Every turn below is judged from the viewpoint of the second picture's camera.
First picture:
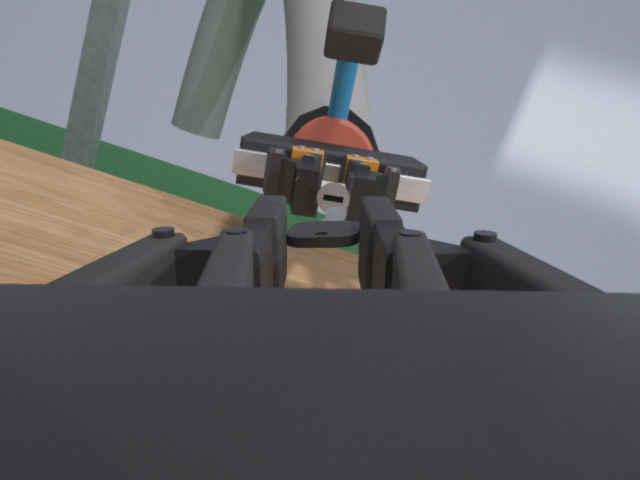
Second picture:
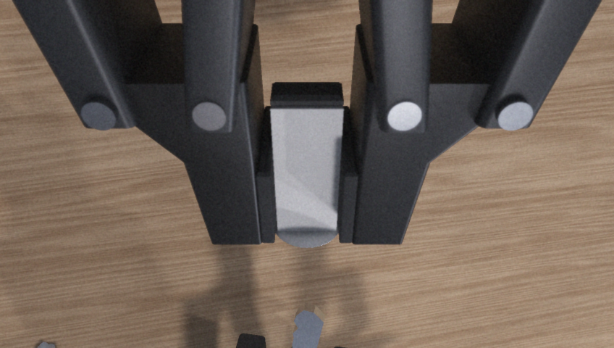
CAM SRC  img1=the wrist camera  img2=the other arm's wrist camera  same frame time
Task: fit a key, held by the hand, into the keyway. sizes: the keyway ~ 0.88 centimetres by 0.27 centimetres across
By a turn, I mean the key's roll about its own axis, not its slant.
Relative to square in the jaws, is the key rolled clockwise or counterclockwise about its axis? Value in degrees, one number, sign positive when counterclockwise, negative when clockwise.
-3
